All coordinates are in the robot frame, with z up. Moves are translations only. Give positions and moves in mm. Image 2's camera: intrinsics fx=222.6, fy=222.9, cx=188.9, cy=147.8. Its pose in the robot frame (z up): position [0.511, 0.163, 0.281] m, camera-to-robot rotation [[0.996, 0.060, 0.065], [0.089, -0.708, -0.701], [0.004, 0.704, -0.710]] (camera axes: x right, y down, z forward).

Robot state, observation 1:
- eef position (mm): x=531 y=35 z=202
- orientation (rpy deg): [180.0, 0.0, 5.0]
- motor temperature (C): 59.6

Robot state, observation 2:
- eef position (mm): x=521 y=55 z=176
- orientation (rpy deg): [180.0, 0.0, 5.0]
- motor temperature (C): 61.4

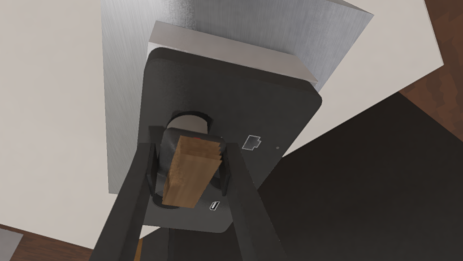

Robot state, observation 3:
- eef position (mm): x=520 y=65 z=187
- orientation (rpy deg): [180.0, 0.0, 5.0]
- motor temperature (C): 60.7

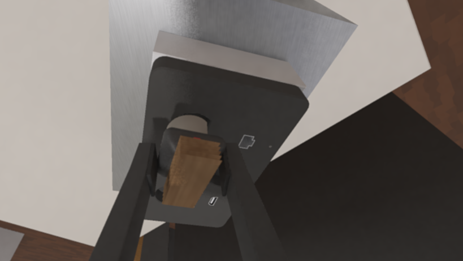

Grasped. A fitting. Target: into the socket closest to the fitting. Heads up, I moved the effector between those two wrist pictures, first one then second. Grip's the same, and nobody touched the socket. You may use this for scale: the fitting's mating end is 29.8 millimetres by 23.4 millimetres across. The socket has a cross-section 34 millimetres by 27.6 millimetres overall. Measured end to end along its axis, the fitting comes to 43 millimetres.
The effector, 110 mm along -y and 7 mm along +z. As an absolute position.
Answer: x=520 y=-45 z=194
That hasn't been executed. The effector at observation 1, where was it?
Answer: x=531 y=35 z=202
